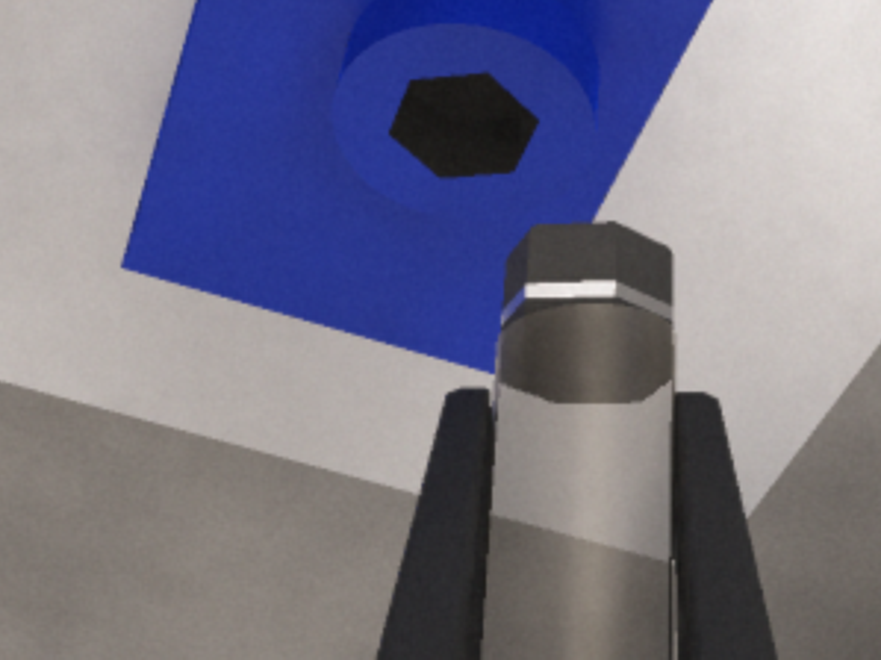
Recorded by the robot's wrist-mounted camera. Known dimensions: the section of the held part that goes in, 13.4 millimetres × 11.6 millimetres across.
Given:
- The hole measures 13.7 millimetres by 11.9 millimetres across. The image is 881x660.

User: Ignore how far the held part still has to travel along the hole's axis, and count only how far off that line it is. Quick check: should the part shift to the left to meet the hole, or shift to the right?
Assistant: It should shift to the left.
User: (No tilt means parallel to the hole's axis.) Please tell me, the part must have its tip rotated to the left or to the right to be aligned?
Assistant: To the right.
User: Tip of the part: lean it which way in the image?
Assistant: Right
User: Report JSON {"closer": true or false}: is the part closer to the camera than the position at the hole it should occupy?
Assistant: {"closer": true}
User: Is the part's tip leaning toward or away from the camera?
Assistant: It's leaning toward the camera.
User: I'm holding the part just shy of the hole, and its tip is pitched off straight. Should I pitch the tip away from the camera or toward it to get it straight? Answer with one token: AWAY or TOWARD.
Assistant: AWAY
